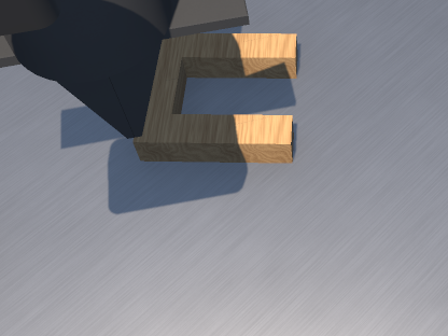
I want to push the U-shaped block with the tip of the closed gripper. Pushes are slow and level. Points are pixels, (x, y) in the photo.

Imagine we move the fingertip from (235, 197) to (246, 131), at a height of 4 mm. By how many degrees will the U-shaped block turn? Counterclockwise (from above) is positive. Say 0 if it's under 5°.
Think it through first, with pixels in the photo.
In the photo, it goes mostly up.
The center of mass is at (210, 95). Projected to the push's height, it's at (211, 101).
The push's line passes right of the center of mass.
Pushing up, right of the center of mass, turns it counterclockwise.
Answer: 16
